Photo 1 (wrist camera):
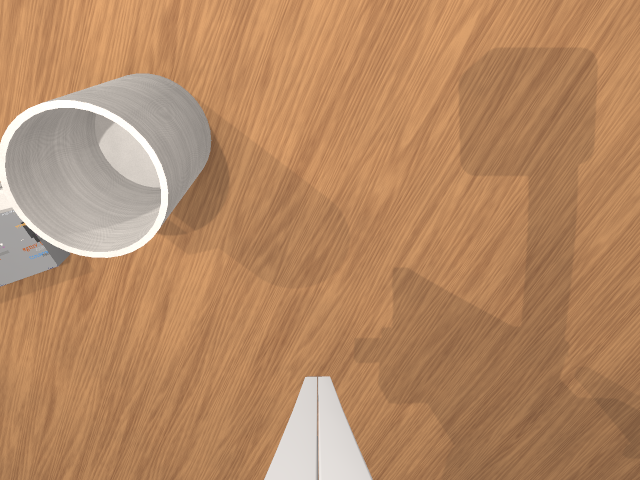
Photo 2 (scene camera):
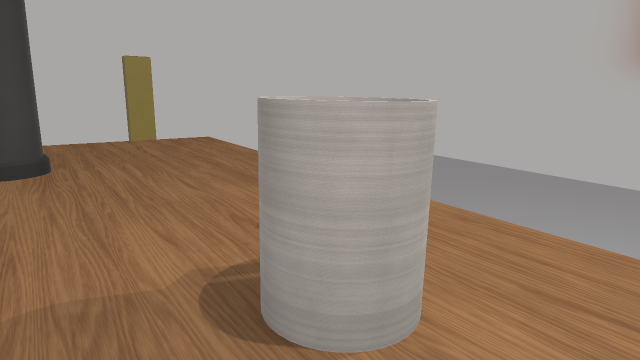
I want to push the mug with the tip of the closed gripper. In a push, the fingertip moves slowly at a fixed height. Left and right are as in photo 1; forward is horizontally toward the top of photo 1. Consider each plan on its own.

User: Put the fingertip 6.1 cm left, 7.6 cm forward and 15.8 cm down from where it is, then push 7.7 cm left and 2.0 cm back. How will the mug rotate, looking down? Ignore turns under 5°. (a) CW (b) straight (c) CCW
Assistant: c

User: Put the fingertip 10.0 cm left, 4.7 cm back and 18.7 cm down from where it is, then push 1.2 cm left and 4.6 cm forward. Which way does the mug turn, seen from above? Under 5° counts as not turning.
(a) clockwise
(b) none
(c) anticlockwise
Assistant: b
